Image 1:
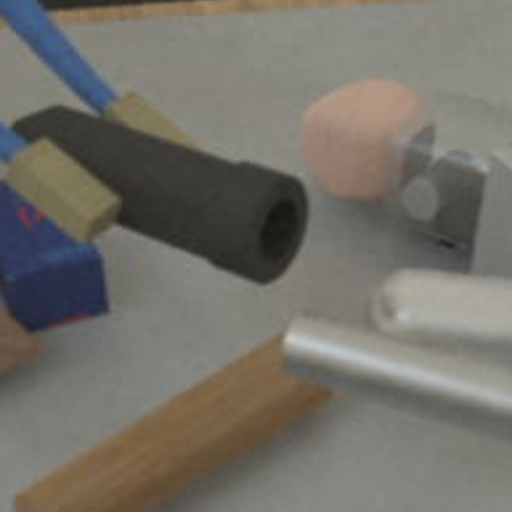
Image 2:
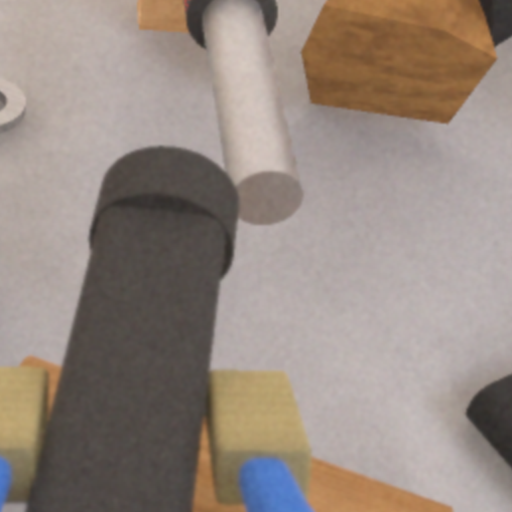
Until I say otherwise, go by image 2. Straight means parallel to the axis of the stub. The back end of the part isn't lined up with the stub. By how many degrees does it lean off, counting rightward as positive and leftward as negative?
-11°

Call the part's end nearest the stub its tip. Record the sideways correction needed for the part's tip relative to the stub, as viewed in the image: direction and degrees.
Left, 11°

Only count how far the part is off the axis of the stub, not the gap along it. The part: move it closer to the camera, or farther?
Farther

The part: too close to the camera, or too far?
Too close

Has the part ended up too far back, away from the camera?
No

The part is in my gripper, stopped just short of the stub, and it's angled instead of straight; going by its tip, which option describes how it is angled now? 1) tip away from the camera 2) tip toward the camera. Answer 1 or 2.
1

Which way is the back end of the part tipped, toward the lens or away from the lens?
Toward the lens

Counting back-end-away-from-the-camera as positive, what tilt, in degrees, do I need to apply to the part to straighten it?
2 degrees

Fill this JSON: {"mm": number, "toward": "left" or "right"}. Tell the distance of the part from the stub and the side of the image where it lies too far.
{"mm": 15.1, "toward": "left"}

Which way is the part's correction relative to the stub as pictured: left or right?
Right

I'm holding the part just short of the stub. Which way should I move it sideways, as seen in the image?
Right.
